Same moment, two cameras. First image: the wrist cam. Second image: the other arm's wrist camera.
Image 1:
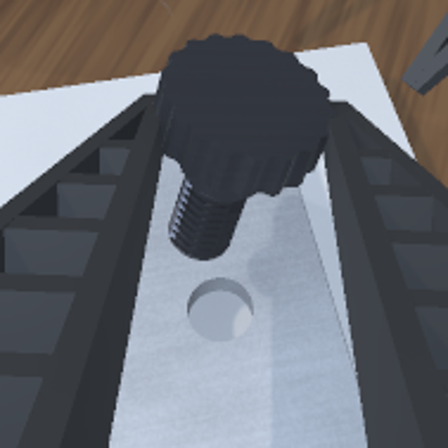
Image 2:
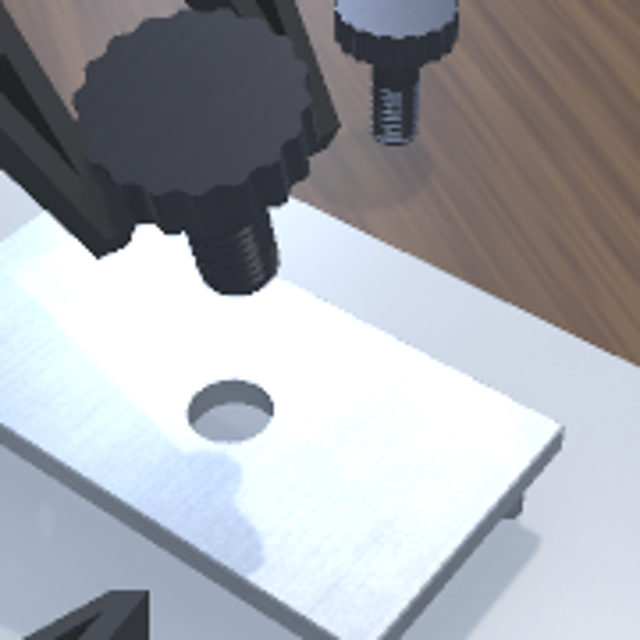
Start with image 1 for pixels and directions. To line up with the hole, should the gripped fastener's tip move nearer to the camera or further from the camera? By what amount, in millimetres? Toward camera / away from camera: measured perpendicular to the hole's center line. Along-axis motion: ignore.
0.3 mm nearer

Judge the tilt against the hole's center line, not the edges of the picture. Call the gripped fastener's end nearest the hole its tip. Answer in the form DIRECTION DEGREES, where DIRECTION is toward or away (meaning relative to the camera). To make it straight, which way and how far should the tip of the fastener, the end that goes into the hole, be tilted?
away 8

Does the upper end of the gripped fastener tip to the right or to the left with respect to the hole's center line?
right

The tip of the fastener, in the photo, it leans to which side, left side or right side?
left
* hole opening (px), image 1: (220, 308)
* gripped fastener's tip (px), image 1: (198, 234)
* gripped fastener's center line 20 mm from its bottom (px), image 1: (225, 160)
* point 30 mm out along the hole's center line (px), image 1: (221, 231)
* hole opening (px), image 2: (230, 410)
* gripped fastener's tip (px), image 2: (239, 264)
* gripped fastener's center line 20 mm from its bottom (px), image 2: (214, 179)
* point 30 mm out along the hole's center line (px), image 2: (214, 267)
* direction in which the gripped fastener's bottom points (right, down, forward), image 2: [0.04, 0.47, 0.88]
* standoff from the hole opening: 28.4 mm
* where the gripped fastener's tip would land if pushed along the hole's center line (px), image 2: (252, 398)
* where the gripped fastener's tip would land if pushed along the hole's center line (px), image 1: (200, 307)
